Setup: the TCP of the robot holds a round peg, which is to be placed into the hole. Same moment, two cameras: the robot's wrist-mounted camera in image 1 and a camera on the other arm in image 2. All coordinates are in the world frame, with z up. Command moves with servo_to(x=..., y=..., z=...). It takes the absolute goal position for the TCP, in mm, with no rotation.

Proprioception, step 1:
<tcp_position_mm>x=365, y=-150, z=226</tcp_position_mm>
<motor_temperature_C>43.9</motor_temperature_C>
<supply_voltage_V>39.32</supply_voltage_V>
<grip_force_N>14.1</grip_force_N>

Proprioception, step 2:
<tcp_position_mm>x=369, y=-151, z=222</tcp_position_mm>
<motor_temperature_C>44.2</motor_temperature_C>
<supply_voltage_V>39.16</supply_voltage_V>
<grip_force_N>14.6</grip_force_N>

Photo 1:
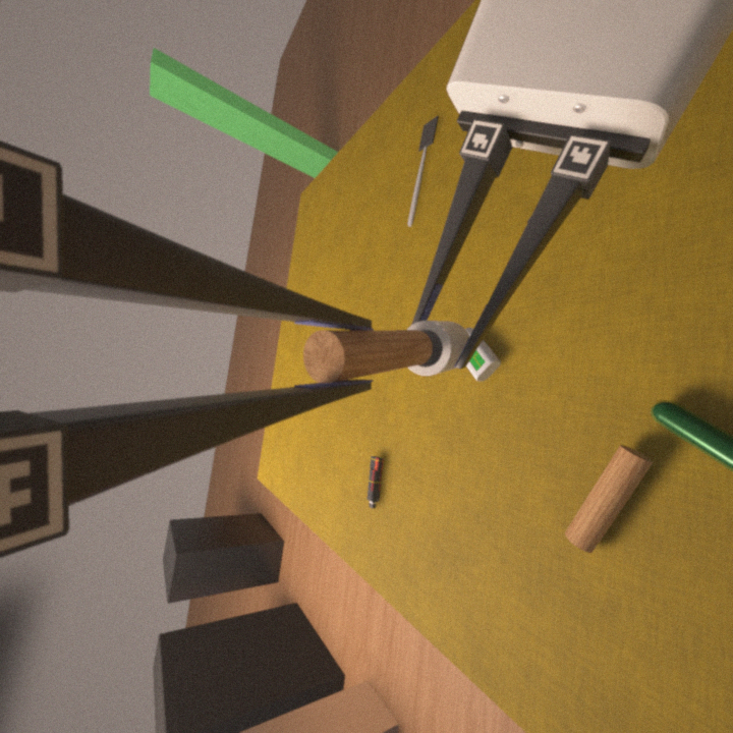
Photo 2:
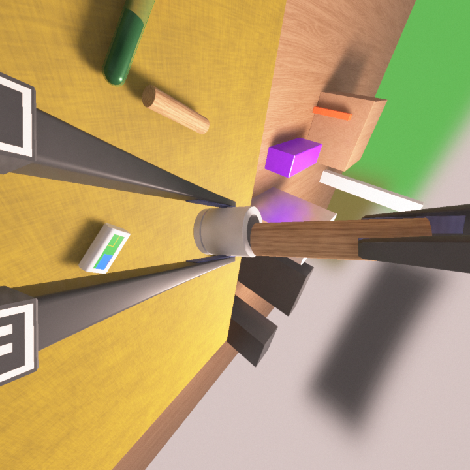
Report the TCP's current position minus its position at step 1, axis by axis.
x=4, y=-1, z=-4
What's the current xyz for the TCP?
x=369, y=-151, z=222
